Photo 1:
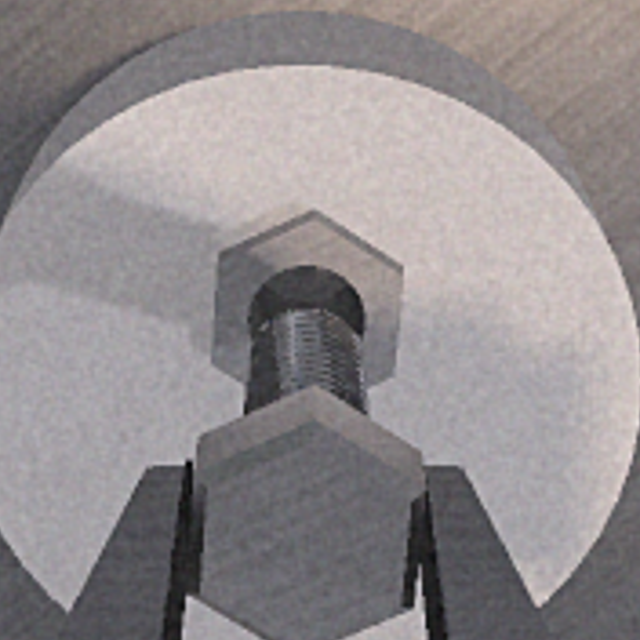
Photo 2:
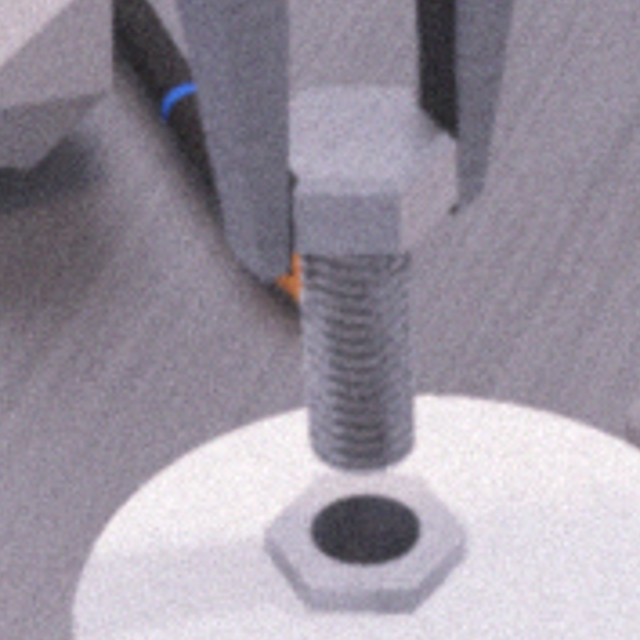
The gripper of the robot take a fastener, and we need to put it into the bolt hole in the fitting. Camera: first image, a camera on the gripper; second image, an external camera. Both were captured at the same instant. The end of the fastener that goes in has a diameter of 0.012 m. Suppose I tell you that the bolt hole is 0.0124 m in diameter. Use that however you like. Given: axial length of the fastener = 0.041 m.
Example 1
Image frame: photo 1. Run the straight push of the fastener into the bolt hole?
Yes. It's lined up and straight, so slide it straight in.
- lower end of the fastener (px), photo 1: x=306, y=361
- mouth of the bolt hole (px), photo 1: x=306, y=321
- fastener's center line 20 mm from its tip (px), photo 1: x=306, y=443
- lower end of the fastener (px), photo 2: x=362, y=444
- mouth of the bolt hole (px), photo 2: x=365, y=529
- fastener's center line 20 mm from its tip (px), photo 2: x=356, y=296
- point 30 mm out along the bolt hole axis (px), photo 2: x=359, y=312
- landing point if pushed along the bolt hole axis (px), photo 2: x=364, y=528
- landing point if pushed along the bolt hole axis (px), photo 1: x=306, y=319
